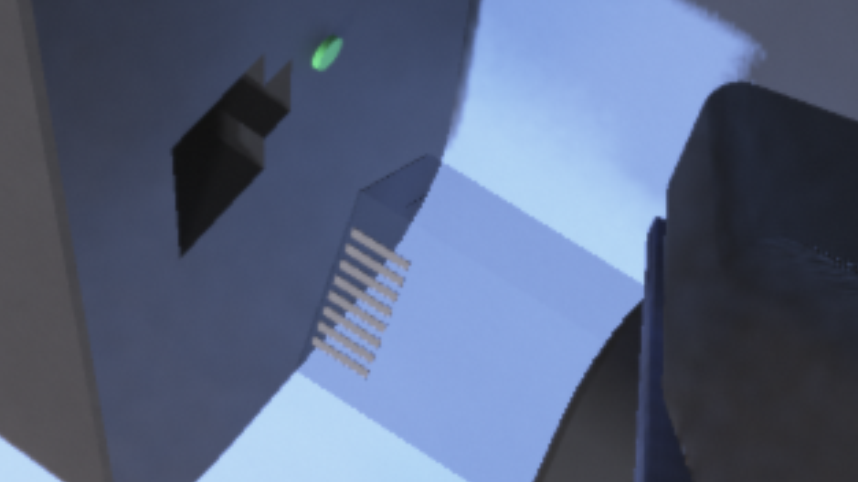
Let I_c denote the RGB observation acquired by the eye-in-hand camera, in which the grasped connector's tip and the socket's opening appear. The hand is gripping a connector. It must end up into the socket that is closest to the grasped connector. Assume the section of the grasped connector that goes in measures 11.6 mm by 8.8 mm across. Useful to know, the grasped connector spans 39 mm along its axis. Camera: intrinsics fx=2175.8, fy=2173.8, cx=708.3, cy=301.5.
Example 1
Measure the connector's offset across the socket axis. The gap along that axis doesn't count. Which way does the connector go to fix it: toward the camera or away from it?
Toward the camera, 3 mm.

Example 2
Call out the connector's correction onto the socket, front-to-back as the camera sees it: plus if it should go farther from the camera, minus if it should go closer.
-3 mm

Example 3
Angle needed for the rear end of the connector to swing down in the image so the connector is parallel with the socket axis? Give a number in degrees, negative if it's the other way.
3

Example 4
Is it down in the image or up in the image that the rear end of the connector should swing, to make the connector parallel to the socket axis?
down

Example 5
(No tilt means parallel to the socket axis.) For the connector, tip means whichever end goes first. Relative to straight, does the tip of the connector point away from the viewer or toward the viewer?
away

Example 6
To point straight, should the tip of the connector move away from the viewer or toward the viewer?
toward

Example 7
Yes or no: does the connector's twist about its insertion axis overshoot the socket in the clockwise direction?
Yes
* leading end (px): [359, 260]
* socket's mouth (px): [220, 159]
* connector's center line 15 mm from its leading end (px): [597, 409]
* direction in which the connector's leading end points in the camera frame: [-0.84, -0.51, 0.19]
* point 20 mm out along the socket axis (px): [538, 380]
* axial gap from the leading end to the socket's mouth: 8 mm
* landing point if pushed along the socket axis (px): [235, 173]
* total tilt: 6 degrees
